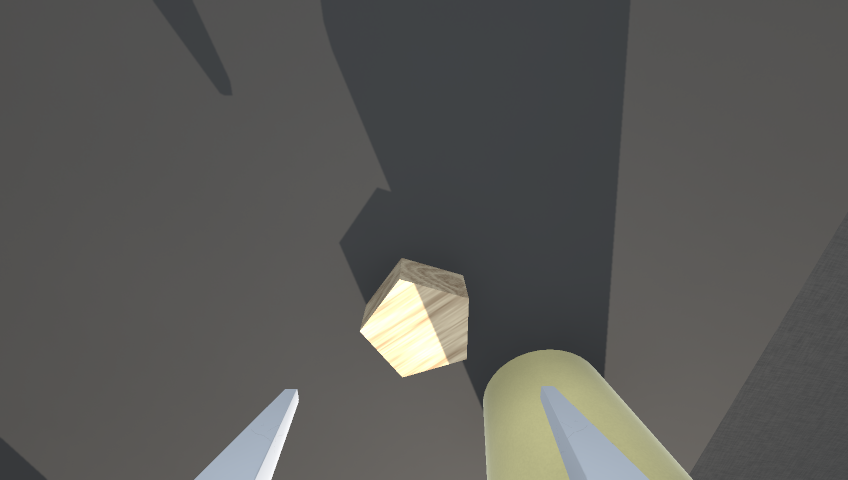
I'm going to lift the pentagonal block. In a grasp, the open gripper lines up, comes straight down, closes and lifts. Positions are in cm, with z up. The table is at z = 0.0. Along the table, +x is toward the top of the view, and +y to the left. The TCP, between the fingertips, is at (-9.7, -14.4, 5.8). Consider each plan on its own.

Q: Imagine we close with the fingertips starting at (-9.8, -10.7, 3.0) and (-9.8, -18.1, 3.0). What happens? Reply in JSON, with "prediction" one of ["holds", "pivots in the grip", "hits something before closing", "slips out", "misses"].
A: {"prediction": "misses"}

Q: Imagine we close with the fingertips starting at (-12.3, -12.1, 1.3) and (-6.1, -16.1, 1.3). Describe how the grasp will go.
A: It's held firmly, and lifts cleanly.

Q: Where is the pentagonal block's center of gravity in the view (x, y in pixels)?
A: (419, 316)

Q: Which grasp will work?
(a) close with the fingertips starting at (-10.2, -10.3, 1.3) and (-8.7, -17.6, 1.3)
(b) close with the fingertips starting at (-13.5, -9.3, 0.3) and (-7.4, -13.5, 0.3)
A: (a)

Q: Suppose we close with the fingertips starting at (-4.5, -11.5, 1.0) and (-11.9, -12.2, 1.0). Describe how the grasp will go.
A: A finger catches its edge, and pushes it aside.

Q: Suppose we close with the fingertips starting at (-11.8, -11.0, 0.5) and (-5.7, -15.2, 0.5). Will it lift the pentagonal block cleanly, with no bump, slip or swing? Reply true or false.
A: true

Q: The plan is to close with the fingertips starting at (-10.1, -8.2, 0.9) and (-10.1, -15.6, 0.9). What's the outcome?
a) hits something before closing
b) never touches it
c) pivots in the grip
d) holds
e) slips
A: a
